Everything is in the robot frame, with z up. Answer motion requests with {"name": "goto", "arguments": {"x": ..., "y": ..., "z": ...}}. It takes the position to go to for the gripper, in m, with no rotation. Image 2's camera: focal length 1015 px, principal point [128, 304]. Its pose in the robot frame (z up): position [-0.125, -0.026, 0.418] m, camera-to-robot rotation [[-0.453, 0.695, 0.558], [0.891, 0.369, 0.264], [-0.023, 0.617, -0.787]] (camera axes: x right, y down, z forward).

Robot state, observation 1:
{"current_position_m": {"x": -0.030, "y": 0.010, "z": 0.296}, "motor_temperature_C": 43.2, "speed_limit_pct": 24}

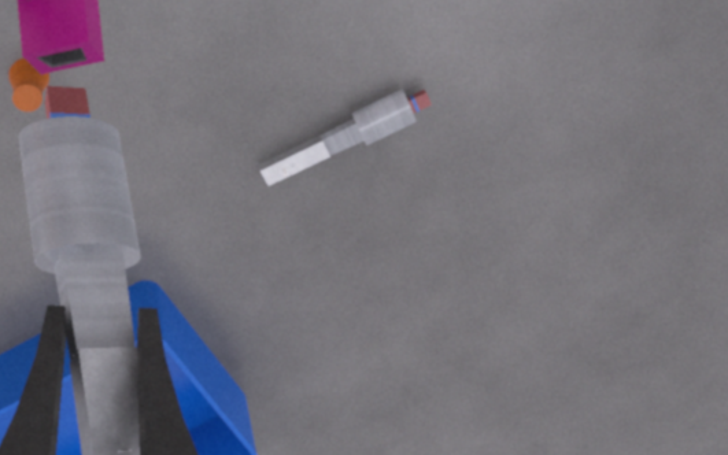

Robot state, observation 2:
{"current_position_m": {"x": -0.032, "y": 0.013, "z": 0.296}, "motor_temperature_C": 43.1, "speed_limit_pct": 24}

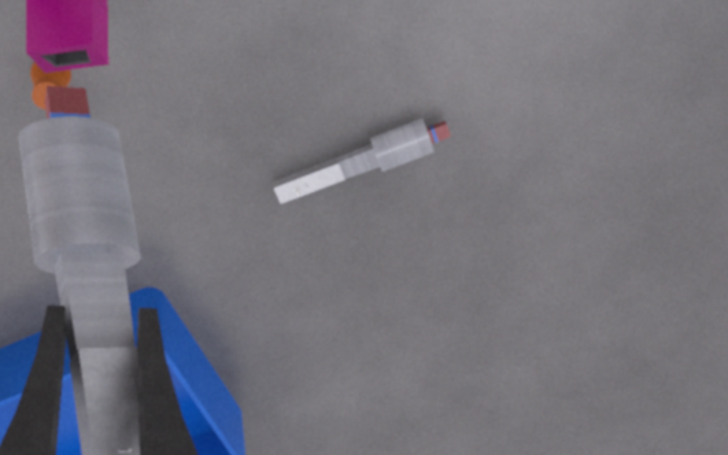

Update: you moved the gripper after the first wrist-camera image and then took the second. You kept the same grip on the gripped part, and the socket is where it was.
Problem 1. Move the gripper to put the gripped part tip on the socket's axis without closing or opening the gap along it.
{"name": "goto", "arguments": {"x": -0.031, "y": 0.014, "z": 0.294}}
